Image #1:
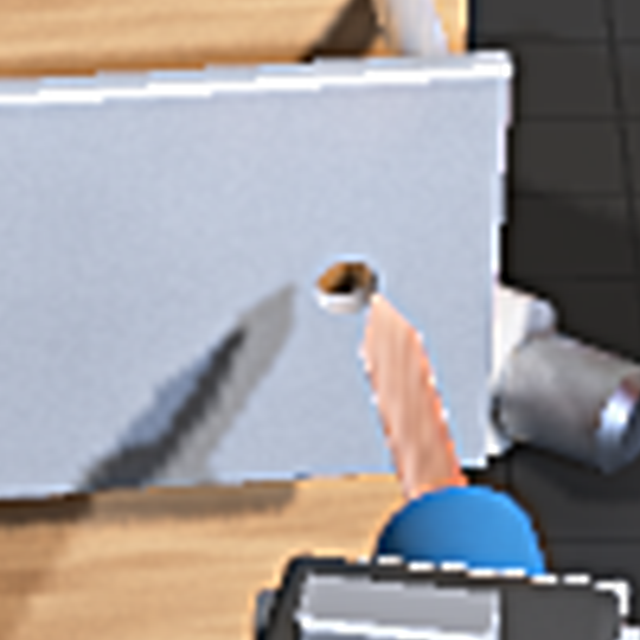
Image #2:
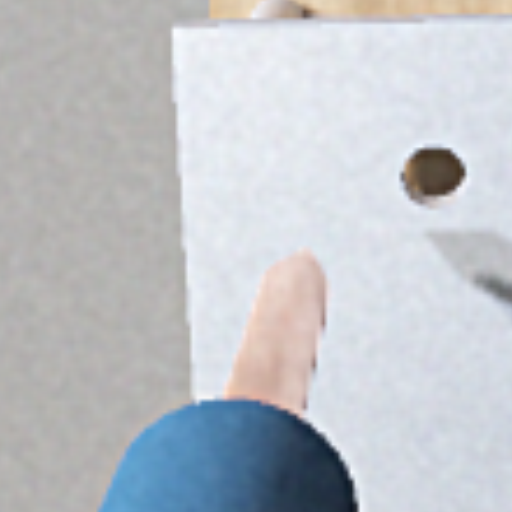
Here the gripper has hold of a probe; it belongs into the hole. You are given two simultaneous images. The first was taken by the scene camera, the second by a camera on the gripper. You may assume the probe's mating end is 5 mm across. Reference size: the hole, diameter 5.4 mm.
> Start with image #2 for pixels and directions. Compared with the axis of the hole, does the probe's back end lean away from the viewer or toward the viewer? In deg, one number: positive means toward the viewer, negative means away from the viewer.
0.0
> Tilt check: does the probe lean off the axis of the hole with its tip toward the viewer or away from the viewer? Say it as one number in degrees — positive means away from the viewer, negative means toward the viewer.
0.0
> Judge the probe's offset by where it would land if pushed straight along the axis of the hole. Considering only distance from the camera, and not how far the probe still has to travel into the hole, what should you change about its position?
Move it closer to the camera
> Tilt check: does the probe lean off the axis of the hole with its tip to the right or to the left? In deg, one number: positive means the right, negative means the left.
0.0
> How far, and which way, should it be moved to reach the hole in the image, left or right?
8.6 mm right
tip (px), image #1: (376, 296)
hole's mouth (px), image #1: (347, 287)
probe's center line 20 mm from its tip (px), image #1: (417, 435)
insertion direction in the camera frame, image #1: [-0.14, -0.65, 0.75]
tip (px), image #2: (306, 251)
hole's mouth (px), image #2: (434, 177)
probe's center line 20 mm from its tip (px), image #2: (272, 372)
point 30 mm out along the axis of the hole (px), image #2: (419, 332)
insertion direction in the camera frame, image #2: [-0.01, -0.20, 0.98]
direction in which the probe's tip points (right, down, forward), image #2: [-0.01, -0.20, 0.98]
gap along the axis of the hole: 14.7 mm
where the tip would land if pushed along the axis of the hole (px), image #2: (325, 183)
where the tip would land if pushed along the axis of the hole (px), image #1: (347, 199)
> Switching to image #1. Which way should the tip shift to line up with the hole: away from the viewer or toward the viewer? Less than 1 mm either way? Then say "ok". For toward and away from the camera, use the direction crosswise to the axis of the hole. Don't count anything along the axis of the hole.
away
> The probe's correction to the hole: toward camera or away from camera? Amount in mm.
Away from camera, 8.6 mm.
